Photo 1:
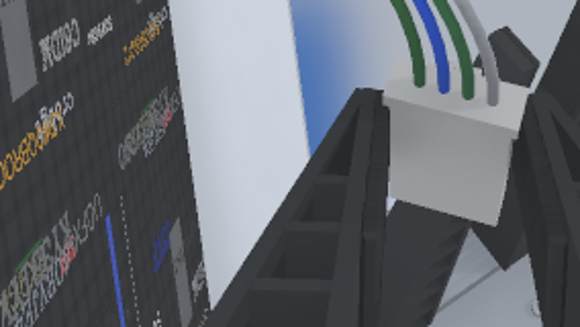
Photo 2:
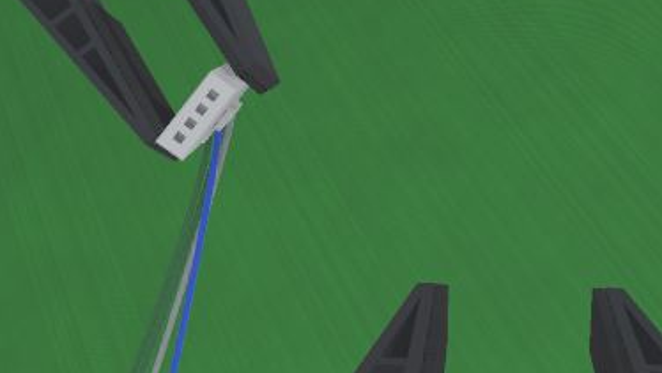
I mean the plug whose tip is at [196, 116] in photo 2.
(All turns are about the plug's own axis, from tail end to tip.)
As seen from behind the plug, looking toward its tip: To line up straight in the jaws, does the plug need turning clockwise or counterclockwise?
counterclockwise
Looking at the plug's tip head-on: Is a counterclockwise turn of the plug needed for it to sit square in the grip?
no
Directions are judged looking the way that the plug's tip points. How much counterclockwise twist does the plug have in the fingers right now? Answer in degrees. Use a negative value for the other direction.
-15
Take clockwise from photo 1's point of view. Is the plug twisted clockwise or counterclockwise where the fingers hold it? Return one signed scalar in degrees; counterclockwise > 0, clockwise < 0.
-15
